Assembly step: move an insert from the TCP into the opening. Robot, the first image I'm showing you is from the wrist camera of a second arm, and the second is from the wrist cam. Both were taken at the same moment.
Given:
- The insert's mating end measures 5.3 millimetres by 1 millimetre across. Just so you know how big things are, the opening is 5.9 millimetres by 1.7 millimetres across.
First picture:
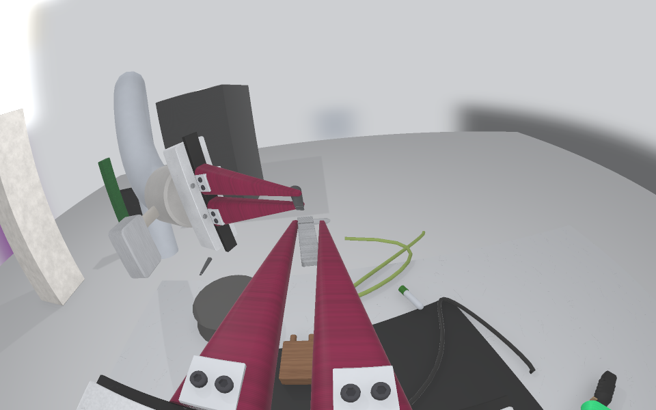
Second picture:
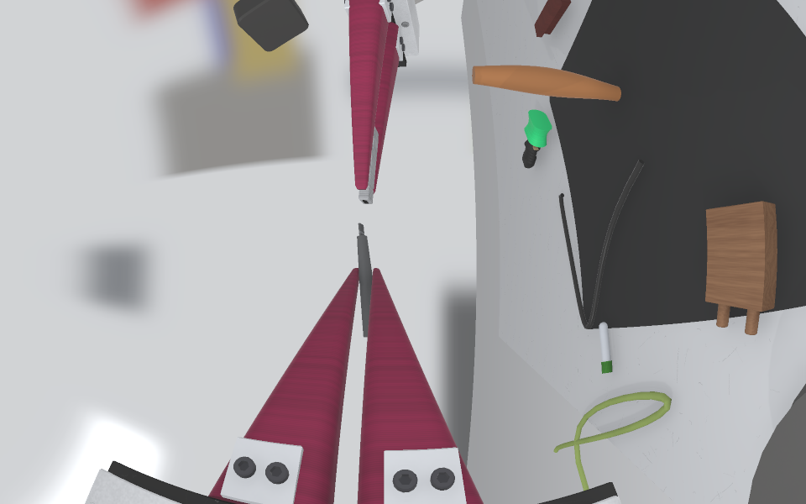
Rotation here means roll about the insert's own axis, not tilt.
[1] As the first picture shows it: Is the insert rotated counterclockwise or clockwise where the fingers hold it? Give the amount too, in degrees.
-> clockwise, 17°
